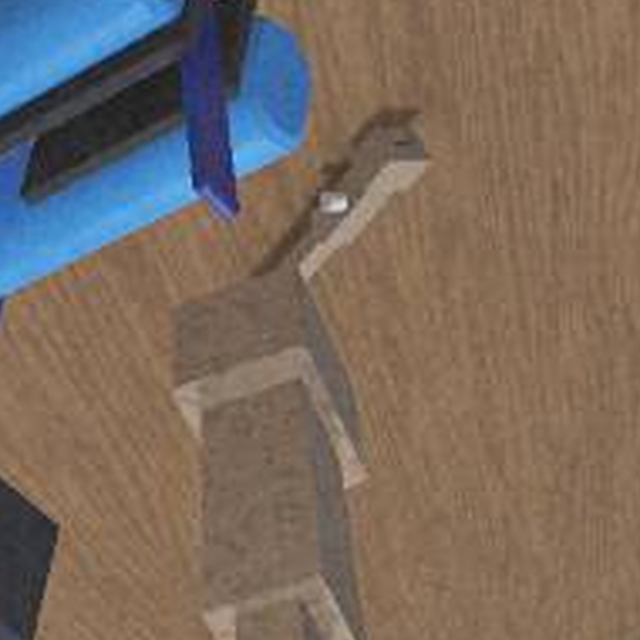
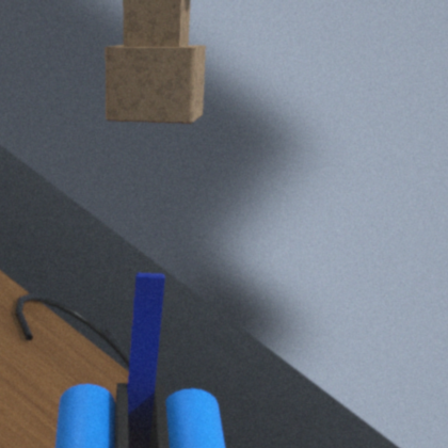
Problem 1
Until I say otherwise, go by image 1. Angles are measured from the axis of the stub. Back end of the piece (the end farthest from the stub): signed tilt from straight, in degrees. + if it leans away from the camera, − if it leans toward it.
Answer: -3°
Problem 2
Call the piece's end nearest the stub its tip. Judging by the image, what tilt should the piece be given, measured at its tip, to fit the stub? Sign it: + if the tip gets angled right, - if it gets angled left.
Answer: -2°
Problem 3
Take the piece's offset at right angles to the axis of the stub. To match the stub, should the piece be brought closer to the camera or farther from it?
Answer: Farther
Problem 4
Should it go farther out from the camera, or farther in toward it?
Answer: Farther out from the camera, 3 mm.
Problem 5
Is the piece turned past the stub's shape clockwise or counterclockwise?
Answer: clockwise
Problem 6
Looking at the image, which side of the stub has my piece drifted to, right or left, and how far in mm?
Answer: Right, 3 mm
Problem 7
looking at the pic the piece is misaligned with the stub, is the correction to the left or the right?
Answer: to the left
